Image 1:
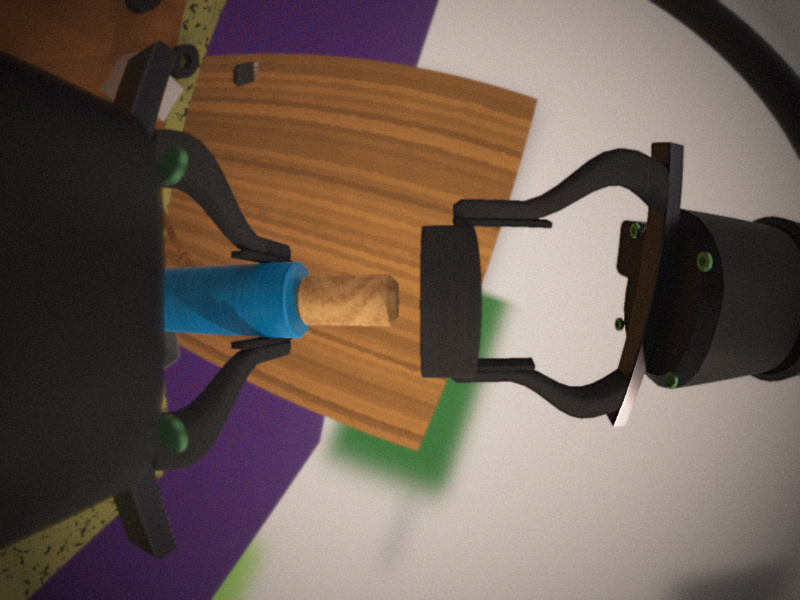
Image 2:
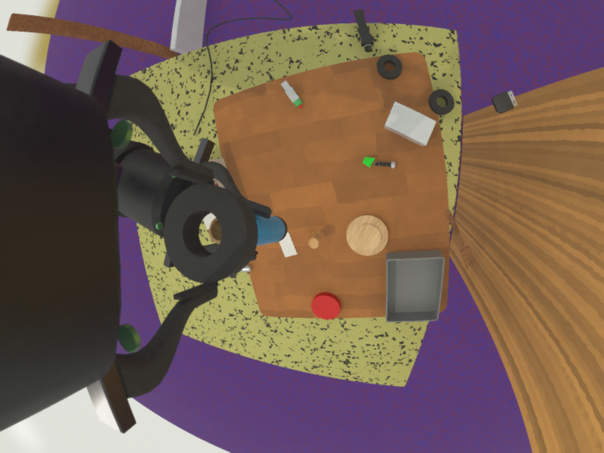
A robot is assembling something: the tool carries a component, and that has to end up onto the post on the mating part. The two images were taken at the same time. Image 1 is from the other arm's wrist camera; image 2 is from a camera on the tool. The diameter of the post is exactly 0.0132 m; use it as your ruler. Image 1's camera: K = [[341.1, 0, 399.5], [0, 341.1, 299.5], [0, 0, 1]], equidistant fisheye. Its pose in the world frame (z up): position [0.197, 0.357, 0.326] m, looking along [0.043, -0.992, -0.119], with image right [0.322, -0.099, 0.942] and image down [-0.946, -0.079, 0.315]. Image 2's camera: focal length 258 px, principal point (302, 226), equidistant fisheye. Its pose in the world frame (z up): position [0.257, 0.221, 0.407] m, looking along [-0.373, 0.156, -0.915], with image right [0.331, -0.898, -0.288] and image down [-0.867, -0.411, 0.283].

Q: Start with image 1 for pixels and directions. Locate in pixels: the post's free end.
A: (397, 300)
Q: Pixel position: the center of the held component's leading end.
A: (422, 301)
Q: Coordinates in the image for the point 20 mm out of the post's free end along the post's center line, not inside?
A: (476, 300)
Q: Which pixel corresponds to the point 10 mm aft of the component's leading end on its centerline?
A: (461, 301)
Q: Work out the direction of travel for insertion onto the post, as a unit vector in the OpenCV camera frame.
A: [-1.00, 0.00, 0.10]
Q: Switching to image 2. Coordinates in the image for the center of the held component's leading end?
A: (216, 233)
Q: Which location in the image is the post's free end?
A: (219, 230)
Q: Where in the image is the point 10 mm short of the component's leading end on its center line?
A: (204, 233)
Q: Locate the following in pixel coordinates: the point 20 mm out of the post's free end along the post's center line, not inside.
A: (195, 230)
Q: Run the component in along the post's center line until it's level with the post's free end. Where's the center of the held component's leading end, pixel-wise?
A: (223, 232)
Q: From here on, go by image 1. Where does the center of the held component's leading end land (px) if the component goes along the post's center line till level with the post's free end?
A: (398, 301)
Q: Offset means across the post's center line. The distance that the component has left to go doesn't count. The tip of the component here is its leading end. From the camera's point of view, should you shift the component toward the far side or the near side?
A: The near side
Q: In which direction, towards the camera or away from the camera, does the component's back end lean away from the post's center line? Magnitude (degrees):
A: 0 degrees
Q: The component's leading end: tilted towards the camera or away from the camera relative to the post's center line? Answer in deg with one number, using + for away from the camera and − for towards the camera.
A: 0
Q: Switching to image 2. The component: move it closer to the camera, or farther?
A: Farther
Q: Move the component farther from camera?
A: Yes
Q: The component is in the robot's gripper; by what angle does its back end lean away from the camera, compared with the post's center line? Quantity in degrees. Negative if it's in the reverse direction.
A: 0
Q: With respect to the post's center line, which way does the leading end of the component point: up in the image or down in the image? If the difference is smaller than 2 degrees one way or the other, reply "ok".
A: ok
